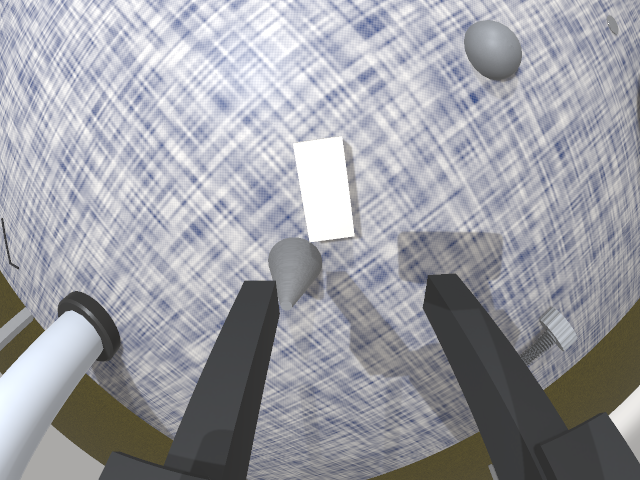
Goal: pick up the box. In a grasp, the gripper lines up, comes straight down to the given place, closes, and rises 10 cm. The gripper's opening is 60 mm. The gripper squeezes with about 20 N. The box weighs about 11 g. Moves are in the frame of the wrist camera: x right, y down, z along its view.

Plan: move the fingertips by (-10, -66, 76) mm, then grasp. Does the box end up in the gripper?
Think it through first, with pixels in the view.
Open fingertips: (279, 176) and (368, 173)
Their height above the table: 5 mm
Way in: clear.
The fingers overlap it by 18 mm from their tips.
Width at the pads: 30 mm
Once gripped, the pads press on it about 5° from head-on.
Weight: about 11 g
Center of mass: (324, 187), 8 mm horizontally from the middle of where it's gripped
The pads can hold that.
Answer: Yes.

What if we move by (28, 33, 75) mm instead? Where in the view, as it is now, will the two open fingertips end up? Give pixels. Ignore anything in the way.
(336, 320) and (421, 315)

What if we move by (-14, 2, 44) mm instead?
(265, 282) and (372, 279)

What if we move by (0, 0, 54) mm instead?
(291, 277) and (392, 274)

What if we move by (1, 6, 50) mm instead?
(292, 289) and (395, 285)

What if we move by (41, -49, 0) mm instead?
(377, 174) and (500, 177)

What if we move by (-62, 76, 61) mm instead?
(208, 379) and (291, 384)

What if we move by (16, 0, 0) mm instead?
(317, 295) and (456, 288)

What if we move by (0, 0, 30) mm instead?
(286, 284) and (403, 280)
